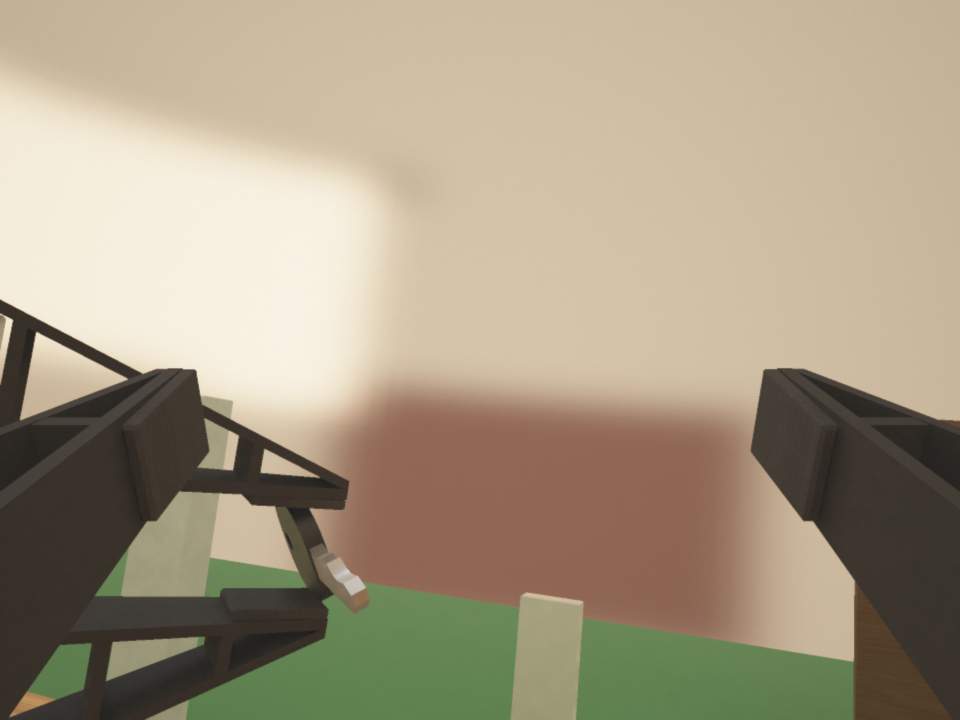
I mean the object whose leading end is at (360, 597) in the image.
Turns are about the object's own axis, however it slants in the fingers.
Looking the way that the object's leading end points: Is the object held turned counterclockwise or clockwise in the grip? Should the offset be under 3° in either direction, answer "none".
Clockwise

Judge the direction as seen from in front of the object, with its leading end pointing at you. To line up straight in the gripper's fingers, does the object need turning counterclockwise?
No

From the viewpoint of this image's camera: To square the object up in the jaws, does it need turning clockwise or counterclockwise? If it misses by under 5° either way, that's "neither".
Clockwise

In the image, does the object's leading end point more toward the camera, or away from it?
Toward
